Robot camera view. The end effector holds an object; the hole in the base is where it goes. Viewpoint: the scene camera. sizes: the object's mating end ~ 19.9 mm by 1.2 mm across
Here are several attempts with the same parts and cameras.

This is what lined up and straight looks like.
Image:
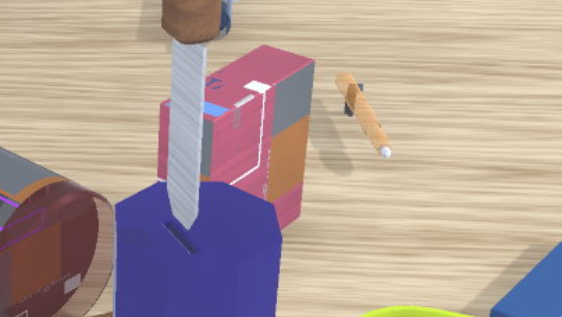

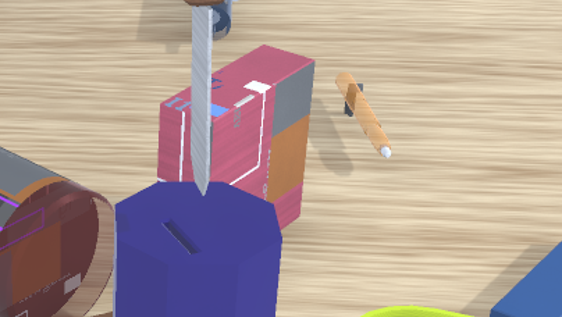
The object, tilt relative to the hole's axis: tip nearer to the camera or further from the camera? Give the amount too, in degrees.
nearer, 2°

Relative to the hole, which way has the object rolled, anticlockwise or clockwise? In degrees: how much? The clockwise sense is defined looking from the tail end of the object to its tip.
clockwise, 13°

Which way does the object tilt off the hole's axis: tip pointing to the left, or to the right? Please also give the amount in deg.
right, 2°

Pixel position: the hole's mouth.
[180, 235]

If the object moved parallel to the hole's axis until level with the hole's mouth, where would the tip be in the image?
[197, 219]

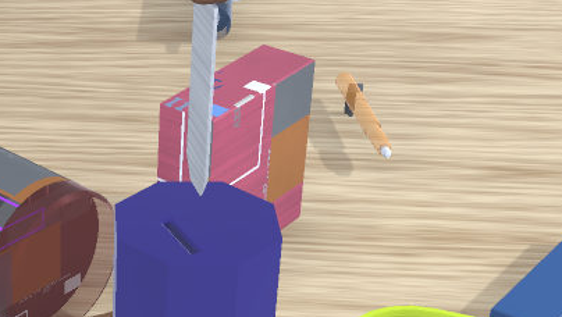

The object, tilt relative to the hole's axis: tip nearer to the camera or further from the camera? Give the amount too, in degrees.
0°

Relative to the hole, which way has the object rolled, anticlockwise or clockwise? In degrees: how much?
clockwise, 10°

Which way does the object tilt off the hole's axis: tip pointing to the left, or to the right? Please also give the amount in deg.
0°

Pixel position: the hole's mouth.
[180, 235]

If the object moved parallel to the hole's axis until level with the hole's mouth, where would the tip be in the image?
[193, 233]

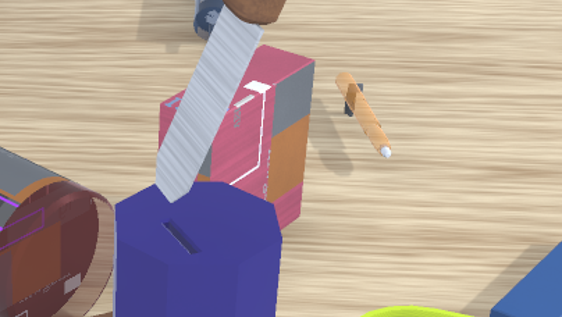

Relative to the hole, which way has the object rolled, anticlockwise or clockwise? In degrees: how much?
anticlockwise, 4°

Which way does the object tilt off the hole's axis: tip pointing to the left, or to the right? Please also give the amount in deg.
left, 19°

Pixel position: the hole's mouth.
[180, 235]

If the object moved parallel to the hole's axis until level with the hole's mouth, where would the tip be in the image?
[161, 240]

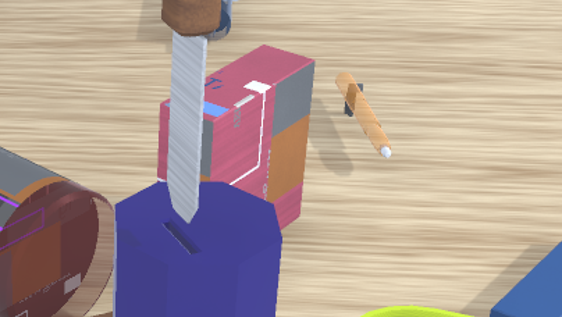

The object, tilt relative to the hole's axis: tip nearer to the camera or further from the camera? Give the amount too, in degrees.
0°

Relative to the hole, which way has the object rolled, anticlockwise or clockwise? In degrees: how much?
0°

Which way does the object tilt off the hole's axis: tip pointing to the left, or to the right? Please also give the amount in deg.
0°

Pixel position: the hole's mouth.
[180, 235]

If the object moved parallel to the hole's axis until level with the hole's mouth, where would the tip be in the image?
[180, 235]

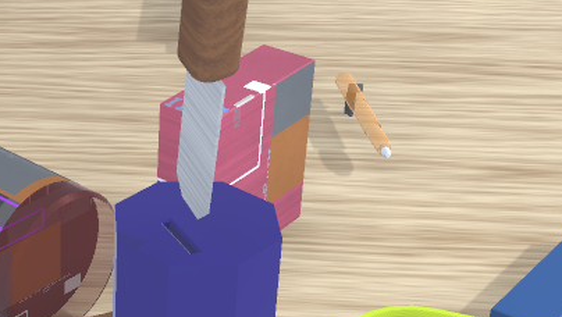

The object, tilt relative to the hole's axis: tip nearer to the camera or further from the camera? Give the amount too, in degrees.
further, 21°

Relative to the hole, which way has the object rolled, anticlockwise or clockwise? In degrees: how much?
anticlockwise, 2°

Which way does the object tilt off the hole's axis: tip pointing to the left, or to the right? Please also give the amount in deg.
left, 2°

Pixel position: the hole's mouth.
[180, 235]

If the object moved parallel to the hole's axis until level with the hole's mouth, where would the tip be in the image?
[189, 233]

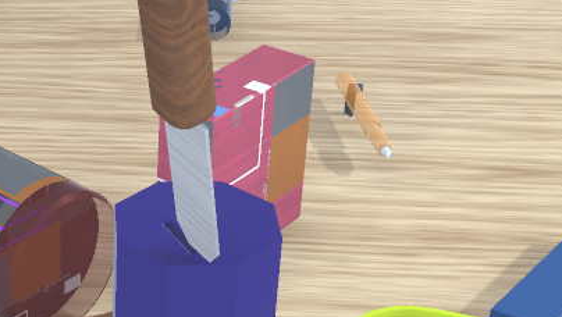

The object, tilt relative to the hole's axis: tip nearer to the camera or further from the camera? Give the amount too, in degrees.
further, 20°

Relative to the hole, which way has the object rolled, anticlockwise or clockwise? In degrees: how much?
anticlockwise, 11°

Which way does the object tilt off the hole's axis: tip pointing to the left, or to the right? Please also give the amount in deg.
right, 6°

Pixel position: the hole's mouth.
[180, 235]

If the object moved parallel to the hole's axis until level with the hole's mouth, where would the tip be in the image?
[199, 257]

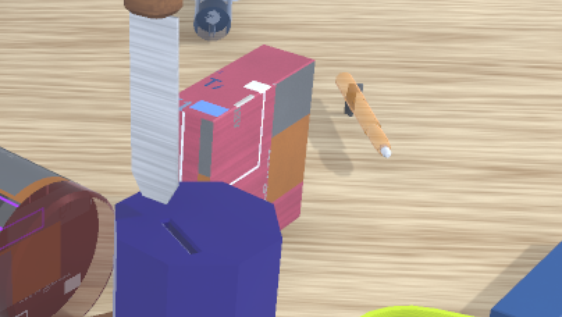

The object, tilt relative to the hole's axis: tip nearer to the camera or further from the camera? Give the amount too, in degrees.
nearer, 4°

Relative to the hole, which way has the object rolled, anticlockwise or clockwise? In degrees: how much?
anticlockwise, 23°

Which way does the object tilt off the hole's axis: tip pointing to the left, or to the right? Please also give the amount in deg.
right, 2°

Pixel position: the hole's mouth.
[180, 235]

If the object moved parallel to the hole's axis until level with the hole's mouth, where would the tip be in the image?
[154, 208]
